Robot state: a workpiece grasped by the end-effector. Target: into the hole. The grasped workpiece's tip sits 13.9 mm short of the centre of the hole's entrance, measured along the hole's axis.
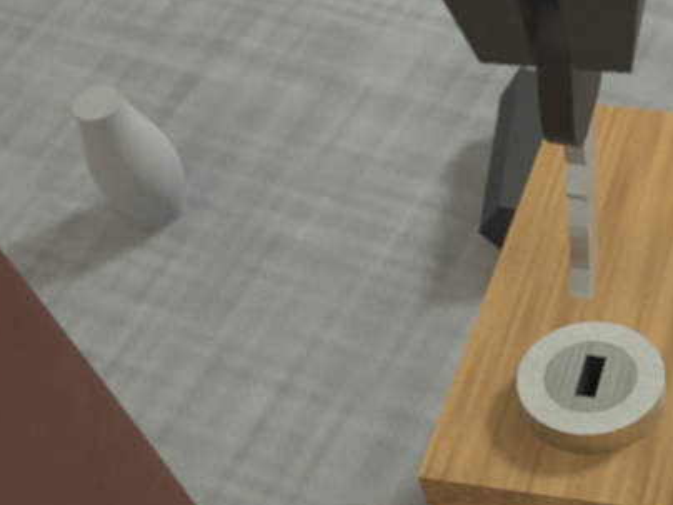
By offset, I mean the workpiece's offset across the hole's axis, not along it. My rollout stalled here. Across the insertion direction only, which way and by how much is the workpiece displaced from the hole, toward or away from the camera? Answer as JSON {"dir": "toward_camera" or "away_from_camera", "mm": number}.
{"dir": "away_from_camera", "mm": 1}

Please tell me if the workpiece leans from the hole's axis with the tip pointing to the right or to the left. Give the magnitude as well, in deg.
left, 3°

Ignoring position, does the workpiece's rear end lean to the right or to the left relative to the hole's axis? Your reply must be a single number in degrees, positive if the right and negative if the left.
3

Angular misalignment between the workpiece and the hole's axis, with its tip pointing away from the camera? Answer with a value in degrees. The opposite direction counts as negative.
1

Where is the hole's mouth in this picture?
(590, 376)

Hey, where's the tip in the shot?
(584, 292)

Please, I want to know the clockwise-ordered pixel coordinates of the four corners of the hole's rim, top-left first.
(586, 354), (607, 357), (595, 398), (574, 395)

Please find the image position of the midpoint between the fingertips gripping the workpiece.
(569, 21)

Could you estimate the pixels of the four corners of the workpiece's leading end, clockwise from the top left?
(576, 285), (595, 287), (592, 299), (573, 297)

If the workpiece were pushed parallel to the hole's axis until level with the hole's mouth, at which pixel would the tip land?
(593, 367)

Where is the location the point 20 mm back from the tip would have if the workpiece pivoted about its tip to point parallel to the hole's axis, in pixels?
(568, 158)

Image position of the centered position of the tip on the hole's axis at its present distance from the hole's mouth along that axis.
(581, 301)

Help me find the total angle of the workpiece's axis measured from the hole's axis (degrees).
4°
